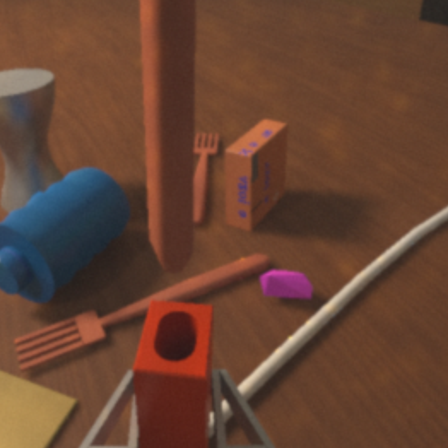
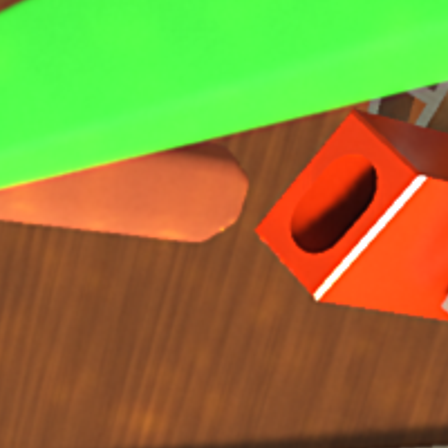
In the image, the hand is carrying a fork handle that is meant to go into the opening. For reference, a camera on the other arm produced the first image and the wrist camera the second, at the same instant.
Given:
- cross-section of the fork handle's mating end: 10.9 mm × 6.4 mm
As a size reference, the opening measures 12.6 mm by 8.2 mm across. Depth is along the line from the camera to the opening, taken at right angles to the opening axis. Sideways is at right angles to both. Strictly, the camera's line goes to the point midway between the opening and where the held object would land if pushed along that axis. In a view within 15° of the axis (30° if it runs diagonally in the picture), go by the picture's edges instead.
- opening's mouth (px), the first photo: [176, 334]
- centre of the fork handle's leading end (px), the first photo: [171, 261]
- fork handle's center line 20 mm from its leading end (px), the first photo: [169, 162]
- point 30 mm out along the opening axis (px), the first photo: [174, 207]
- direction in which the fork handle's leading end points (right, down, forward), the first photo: [0.00, 0.90, 0.44]
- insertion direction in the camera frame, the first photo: [0.00, 0.88, 0.48]
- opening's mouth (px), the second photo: [332, 204]
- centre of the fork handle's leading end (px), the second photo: [231, 197]
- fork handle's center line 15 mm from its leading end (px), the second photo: [132, 183]
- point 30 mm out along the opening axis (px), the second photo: [153, 167]
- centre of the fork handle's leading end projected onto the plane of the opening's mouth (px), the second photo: [330, 217]
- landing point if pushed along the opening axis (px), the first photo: [172, 329]
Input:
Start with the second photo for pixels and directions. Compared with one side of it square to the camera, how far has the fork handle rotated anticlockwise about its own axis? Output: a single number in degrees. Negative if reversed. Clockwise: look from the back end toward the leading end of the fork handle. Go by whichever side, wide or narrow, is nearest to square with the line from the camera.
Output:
-4.3
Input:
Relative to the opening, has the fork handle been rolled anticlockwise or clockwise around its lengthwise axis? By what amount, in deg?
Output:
anticlockwise, 26.2°
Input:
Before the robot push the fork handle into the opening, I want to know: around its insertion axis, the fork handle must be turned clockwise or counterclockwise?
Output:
Clockwise
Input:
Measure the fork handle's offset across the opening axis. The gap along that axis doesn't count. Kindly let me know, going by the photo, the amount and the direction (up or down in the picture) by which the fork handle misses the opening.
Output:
Down, 1.4 mm
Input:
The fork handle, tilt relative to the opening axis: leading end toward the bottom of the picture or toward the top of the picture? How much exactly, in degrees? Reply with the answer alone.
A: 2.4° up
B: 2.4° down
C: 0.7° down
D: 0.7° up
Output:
A
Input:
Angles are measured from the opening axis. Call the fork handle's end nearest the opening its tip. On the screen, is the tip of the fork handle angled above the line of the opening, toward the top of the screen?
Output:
Yes
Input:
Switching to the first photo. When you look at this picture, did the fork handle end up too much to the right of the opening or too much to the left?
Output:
left
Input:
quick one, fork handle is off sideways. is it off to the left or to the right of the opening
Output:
to the left
